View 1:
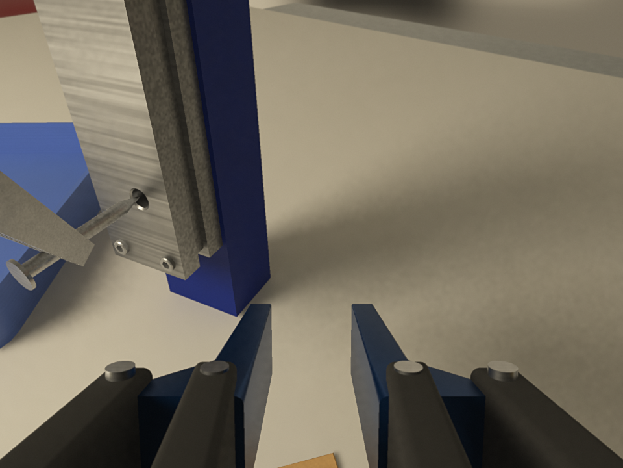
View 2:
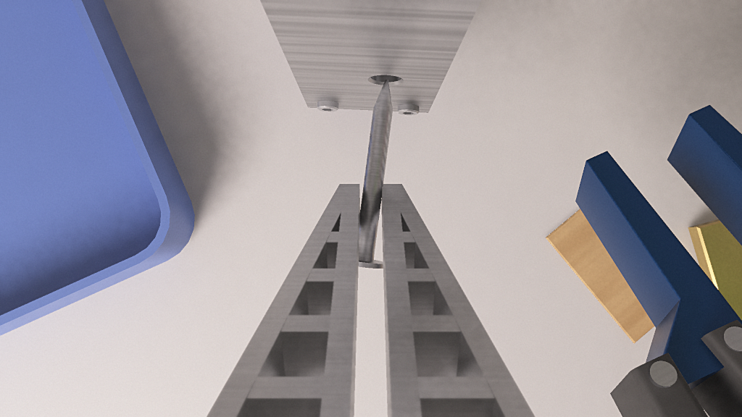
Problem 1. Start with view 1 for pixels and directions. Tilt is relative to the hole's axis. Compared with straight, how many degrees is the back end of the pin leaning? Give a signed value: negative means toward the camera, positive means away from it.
+6°
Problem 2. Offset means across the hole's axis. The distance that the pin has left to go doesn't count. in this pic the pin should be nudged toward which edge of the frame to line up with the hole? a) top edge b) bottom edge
b
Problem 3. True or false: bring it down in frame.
True
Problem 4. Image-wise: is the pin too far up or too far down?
Too far up
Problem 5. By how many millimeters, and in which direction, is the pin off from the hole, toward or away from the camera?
0.7 mm toward the camera
